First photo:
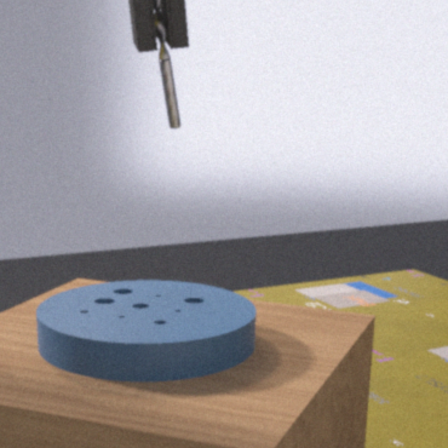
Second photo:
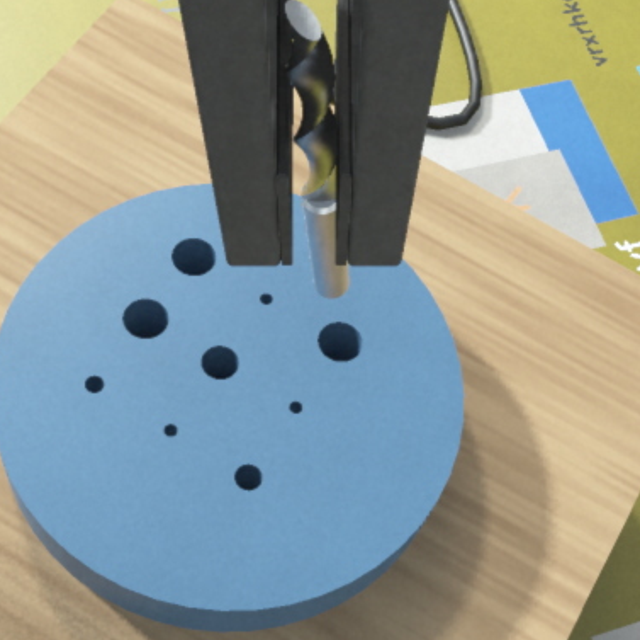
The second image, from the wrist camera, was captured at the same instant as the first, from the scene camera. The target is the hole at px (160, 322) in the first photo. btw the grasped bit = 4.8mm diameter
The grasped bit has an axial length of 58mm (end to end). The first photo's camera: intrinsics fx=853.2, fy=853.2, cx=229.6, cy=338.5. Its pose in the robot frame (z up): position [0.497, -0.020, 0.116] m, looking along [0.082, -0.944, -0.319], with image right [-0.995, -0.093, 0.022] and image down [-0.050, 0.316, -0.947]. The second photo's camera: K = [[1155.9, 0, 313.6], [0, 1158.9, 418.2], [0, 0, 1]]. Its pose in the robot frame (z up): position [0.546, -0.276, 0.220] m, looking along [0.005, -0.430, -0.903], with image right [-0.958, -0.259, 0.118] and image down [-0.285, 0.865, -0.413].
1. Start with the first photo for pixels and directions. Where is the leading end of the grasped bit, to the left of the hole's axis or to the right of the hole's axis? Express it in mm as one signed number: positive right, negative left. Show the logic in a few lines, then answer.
Leading end at (175, 127), hole at (160, 322)
Gap along the axis ≈ 80.6 mm
Pushed straight in, it lands at (175, 324)
Its miss has a component of 14.8 px right
Scale that way ≈ 2.37 px/mm
Offset = 14.8 / 2.37 = 6.2 mm
So: 6.2
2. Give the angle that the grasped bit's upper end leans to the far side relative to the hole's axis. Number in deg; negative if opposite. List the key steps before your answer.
If it were straight, the grasped bit would be seen about 85° from end-on
It's seen about 76° from end-on
Its upper end leans 85 - 76 = 9° to the near side, so its leading end points to the far side
So: -9
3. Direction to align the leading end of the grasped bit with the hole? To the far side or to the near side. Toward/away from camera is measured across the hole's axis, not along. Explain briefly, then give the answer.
The first photo: leading end at (175, 127), hole at (160, 322)
The second photo: leading end at (331, 283), hole at (248, 477)
Let g be the gap along the axis, d the offset away from the first photo's camera, and s the offset to the right in the first photo
s ≈ 6.2 mm
In the first photo it looks 76.0 mm out along the axis: 0.95 g + 0.3 d = 76.0
In the second photo it looks 27.6 mm out along the axis: 0.37 g + 0.93 d + 0.04 s = 27.6
Solving: g = 80.9 mm, d = -2.8 mm
So: far side
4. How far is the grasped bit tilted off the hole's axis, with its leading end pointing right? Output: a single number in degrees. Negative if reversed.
9
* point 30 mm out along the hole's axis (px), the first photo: (160, 252)
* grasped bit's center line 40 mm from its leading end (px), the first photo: (158, 20)
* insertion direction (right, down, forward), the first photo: [-0.02, 0.95, 0.32]
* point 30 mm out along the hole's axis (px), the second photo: (259, 414)
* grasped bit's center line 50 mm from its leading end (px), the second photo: (309, 74)
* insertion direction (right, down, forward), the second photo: [-0.12, 0.41, 0.90]
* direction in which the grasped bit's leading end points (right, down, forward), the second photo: [0.06, 0.28, 0.96]
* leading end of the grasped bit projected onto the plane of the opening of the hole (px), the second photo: (277, 495)
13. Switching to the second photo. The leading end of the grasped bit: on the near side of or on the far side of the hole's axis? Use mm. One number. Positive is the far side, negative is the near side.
-2.5
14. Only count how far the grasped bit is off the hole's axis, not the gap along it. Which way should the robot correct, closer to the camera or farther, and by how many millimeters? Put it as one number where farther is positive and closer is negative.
+2.5 mm
